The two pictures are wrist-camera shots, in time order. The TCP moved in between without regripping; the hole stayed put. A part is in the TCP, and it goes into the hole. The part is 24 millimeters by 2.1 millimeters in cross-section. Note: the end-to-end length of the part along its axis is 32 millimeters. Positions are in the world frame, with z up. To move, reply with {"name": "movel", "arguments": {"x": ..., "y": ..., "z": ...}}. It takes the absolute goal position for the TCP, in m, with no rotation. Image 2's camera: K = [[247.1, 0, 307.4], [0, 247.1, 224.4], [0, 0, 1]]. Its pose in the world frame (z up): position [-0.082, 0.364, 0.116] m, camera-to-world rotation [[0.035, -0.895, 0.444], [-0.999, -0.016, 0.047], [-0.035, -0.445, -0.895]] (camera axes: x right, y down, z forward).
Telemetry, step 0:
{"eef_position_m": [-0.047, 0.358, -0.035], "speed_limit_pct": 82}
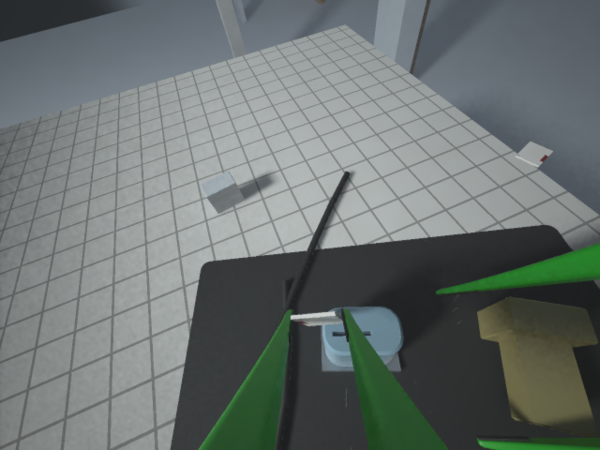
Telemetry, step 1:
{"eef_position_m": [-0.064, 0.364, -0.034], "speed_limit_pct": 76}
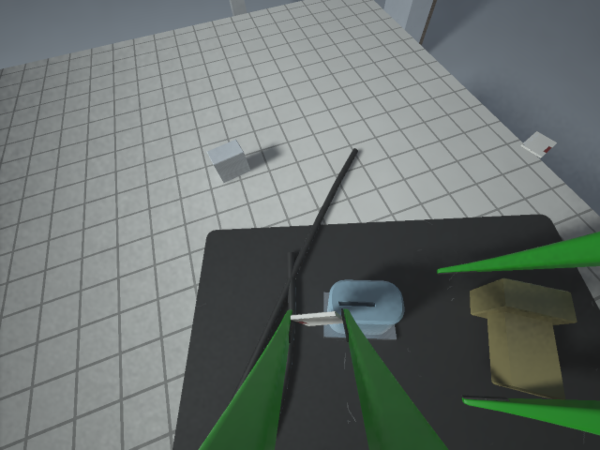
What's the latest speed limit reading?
76%
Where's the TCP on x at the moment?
-0.064
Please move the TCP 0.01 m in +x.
{"name": "movel", "arguments": {"x": -0.054, "y": 0.364, "z": -0.034}}
